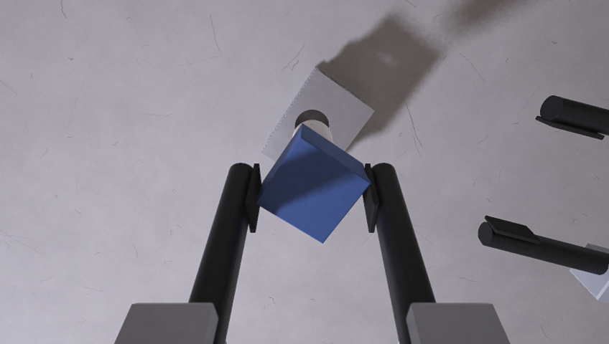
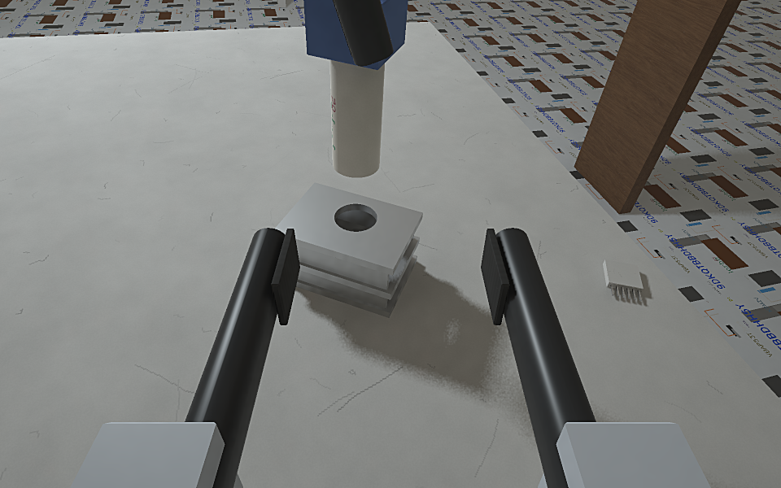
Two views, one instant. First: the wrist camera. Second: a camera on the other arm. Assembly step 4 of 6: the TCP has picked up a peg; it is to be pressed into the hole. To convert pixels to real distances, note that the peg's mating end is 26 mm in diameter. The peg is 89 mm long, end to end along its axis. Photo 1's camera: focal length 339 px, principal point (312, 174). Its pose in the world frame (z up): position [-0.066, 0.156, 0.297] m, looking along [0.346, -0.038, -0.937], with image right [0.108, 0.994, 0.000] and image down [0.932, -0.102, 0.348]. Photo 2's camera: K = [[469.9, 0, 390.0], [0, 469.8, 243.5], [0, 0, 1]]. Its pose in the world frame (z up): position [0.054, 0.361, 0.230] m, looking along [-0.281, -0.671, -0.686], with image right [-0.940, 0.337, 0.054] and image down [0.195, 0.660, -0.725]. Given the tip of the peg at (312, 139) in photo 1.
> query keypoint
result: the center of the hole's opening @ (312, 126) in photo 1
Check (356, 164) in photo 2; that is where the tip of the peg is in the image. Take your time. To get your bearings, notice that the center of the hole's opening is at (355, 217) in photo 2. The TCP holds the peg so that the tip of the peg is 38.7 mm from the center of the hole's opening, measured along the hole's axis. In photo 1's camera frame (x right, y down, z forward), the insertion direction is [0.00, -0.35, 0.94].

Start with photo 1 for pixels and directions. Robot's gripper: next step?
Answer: It's lined up and straight, so push it straight in.
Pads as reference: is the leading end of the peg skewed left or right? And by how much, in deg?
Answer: 0.0 deg
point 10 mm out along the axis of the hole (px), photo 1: (312, 129)
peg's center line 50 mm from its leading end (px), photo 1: (312, 163)
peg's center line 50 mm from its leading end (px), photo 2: (357, 76)
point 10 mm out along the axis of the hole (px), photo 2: (355, 204)
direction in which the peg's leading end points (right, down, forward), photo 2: [-0.06, 0.73, 0.68]
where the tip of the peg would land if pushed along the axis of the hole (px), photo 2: (355, 217)
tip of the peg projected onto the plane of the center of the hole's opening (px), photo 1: (312, 126)
